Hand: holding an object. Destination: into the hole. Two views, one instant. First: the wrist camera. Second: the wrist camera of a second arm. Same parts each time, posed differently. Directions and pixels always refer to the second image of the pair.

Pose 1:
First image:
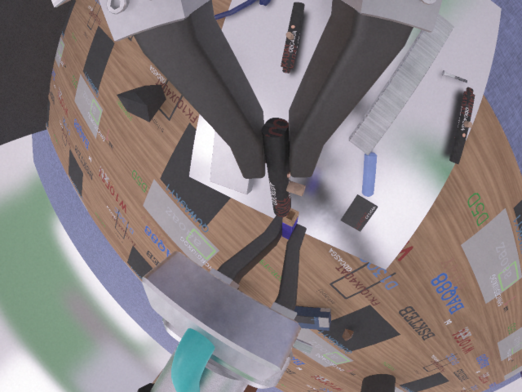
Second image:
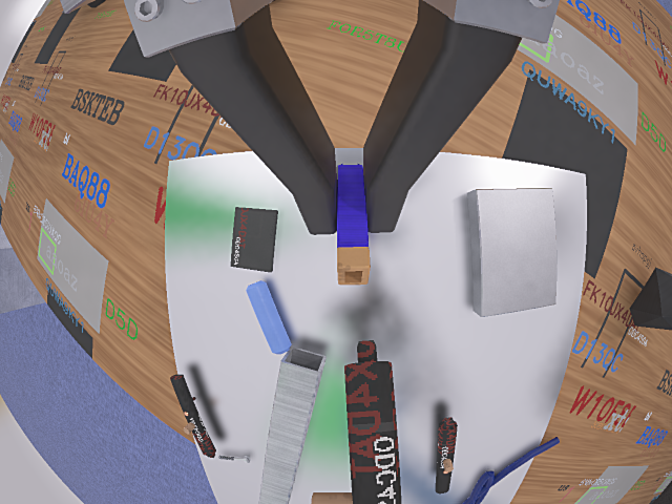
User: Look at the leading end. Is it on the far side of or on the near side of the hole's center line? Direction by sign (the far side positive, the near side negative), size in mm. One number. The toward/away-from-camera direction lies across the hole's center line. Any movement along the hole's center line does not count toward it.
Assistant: -8.6

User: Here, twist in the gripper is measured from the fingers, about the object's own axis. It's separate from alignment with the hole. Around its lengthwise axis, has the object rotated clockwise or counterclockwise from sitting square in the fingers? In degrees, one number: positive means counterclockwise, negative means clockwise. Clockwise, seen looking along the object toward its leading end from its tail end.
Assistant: -24.3
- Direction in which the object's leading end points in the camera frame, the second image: [-0.05, -0.83, 0.56]

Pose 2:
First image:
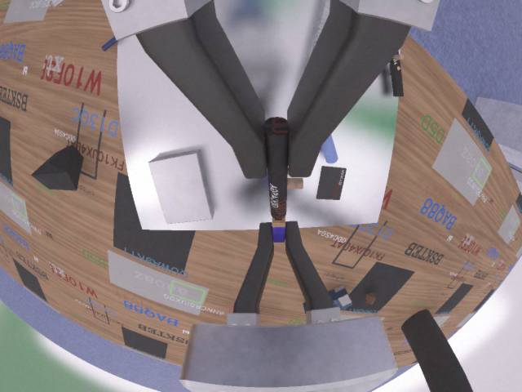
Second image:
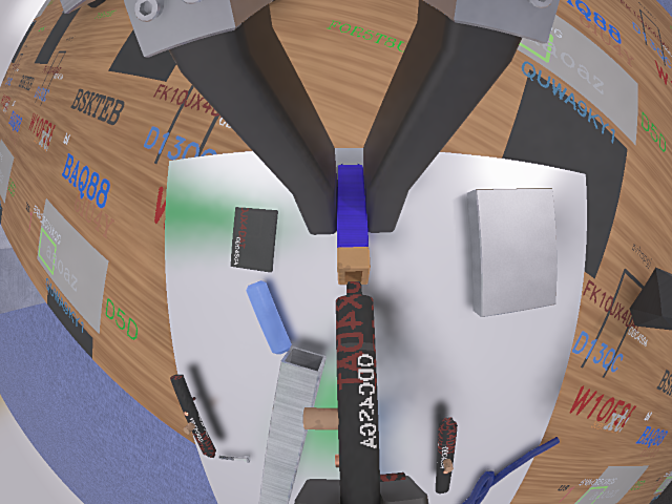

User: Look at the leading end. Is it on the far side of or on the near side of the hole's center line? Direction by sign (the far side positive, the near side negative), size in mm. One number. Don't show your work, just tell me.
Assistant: 0.0

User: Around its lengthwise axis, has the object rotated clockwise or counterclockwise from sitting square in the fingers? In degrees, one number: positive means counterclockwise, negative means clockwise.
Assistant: 0.0
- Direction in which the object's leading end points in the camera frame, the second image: [-0.02, -0.85, 0.52]

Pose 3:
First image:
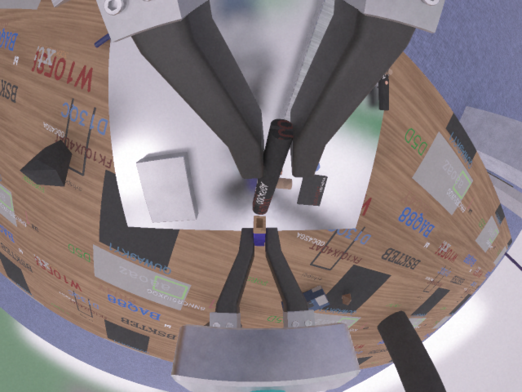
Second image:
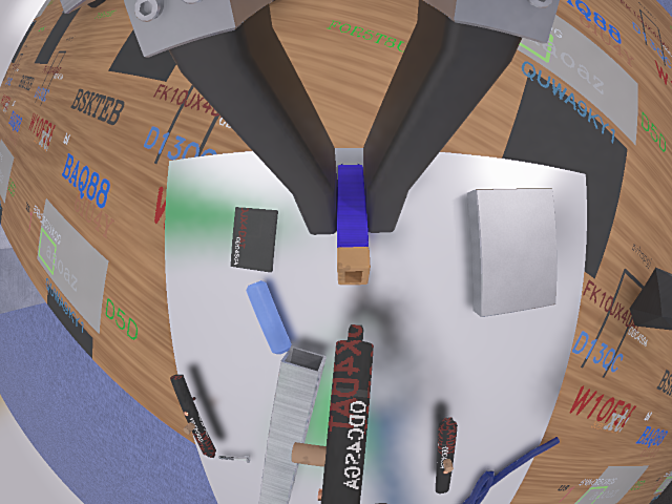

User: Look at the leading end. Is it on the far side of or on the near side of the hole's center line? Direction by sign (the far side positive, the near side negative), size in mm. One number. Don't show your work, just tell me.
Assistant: 3.9

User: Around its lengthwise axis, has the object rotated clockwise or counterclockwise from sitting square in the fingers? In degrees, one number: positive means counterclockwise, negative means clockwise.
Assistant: -0.3
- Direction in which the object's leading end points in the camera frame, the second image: [0.08, -0.83, 0.55]

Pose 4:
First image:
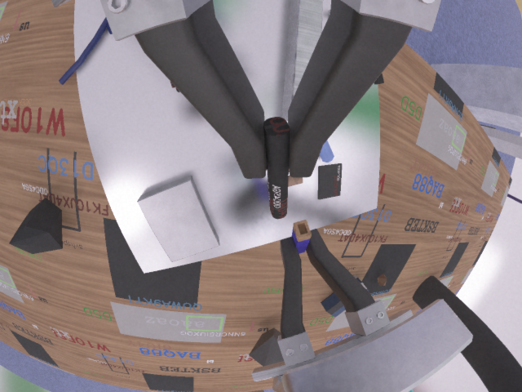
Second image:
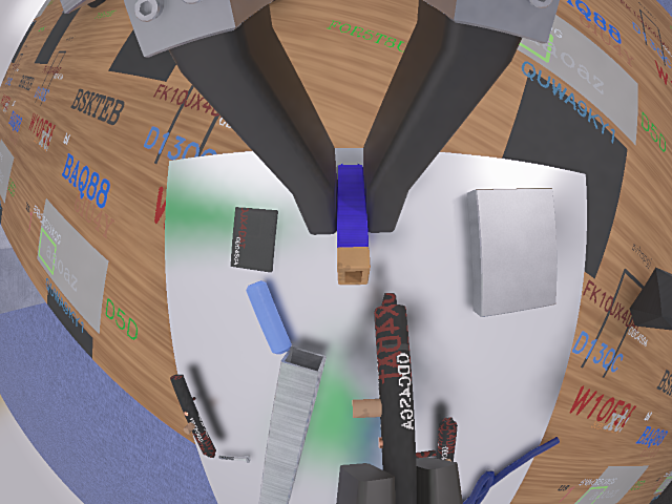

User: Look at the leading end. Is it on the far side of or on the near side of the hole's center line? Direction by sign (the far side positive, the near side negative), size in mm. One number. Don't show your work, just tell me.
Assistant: 13.9

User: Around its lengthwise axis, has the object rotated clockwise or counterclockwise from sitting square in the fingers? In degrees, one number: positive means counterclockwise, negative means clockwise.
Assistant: 15.5
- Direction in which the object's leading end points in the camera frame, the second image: [-0.02, -0.85, 0.52]
